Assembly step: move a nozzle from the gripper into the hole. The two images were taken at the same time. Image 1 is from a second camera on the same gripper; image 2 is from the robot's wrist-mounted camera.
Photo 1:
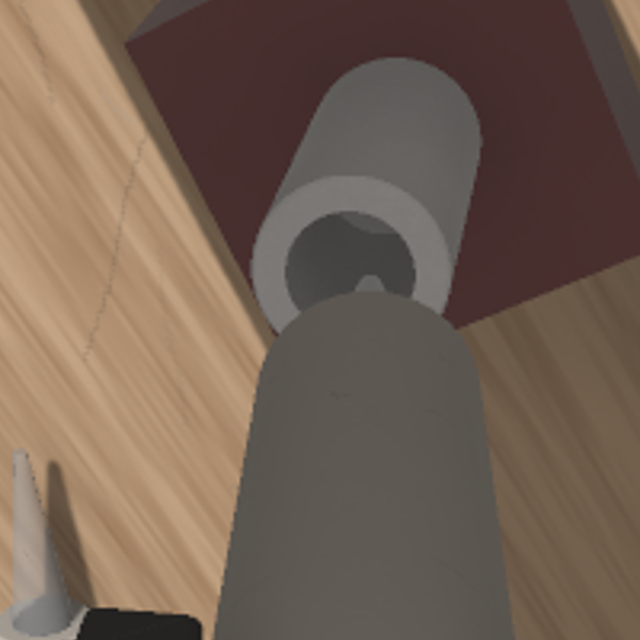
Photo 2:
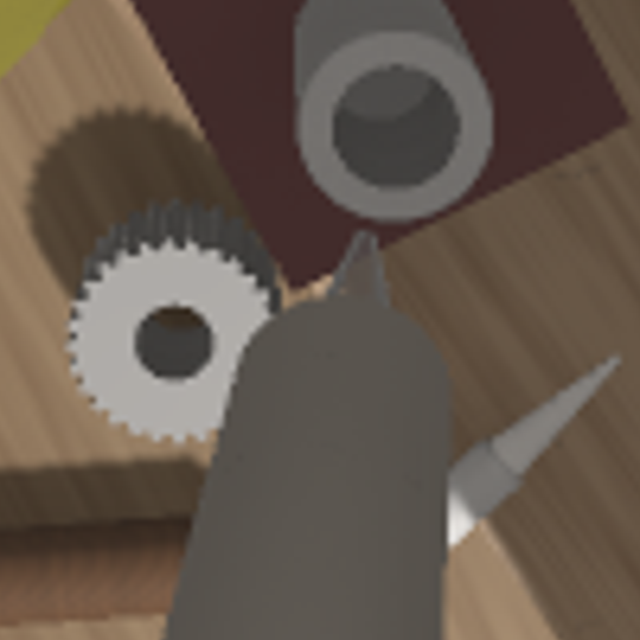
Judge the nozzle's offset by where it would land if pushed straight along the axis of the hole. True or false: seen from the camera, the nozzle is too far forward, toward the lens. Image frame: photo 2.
False
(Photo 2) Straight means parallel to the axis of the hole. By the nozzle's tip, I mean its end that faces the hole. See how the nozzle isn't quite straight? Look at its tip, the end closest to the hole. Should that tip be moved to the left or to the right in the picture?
Left
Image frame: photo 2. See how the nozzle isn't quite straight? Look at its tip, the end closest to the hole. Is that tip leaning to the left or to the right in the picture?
Right
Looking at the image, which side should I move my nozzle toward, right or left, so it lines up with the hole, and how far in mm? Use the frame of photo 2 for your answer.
Right, 6.0 mm
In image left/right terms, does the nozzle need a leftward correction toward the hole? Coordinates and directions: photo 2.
No
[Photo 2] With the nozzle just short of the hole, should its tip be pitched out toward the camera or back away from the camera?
Back away from the camera
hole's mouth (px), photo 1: (349, 275)
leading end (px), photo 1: (370, 285)
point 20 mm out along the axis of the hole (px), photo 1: (326, 342)
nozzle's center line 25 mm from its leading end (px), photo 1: (368, 361)
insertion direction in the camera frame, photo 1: [0.19, -0.55, 0.81]
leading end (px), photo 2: (366, 240)
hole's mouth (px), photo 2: (395, 127)
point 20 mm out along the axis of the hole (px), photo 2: (407, 172)
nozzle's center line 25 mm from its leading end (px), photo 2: (350, 341)
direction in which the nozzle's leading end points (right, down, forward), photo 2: [0.08, -0.30, 0.95]
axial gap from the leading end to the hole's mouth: 21.1 mm
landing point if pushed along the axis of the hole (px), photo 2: (357, 186)
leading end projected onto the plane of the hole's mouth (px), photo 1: (391, 217)
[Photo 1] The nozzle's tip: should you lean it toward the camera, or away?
toward
